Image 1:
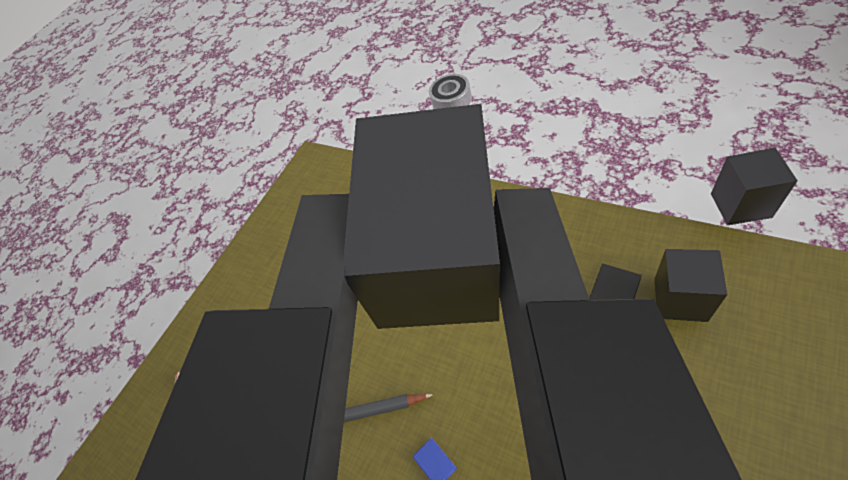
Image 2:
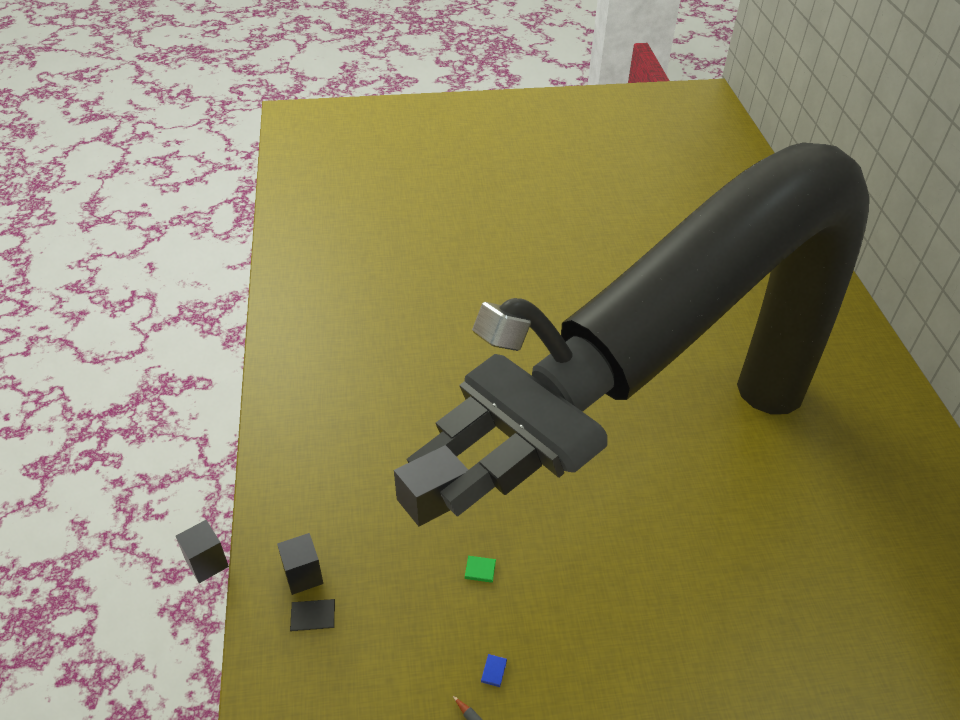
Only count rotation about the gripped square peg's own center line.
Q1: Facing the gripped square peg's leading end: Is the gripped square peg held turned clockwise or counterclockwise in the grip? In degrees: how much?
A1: 7° clockwise

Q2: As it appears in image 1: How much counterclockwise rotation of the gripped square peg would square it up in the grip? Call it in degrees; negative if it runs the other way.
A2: -7

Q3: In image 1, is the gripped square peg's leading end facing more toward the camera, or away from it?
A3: Away

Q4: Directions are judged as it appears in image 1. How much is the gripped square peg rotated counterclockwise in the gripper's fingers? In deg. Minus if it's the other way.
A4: +7
